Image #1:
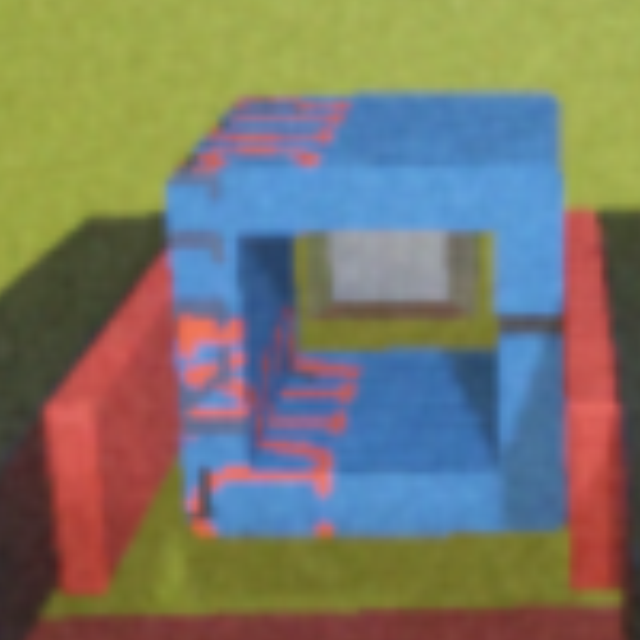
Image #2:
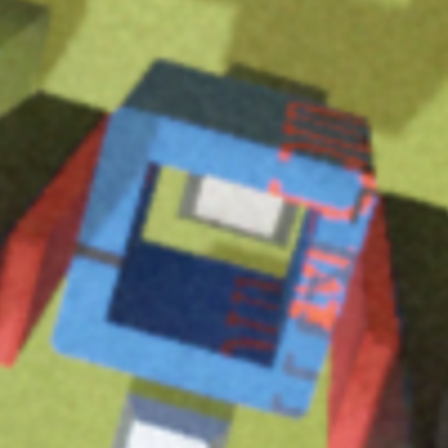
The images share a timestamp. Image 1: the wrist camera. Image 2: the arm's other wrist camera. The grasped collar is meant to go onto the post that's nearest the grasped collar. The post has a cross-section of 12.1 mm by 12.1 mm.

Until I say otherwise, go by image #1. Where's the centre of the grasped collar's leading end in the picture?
(400, 249)
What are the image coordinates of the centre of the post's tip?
(388, 244)
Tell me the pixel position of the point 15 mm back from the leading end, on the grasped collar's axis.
(377, 327)
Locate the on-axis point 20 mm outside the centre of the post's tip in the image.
(363, 325)
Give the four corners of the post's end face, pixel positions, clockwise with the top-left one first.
(328, 188), (444, 186), (447, 299), (332, 301)
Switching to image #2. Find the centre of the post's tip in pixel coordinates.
(243, 189)
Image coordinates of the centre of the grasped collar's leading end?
(233, 190)
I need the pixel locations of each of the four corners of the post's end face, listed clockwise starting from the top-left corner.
(215, 141), (293, 165), (271, 236), (195, 213)
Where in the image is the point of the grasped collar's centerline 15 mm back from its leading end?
(217, 247)
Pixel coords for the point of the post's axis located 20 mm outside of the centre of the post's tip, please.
(212, 281)
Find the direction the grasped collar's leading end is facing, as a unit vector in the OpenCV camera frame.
[0.02, -0.20, 0.98]
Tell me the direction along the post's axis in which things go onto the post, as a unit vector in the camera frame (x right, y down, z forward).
[0.07, -0.26, 0.96]
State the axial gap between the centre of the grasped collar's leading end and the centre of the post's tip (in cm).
0.13 cm
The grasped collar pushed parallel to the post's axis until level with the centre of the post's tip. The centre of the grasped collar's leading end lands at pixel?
(235, 185)
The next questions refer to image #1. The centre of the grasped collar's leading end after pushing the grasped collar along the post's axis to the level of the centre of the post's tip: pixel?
(401, 245)
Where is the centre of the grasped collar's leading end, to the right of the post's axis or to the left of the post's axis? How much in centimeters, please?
Right, 0.09 cm
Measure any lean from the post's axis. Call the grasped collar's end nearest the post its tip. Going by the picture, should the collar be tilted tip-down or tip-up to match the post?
tip-down
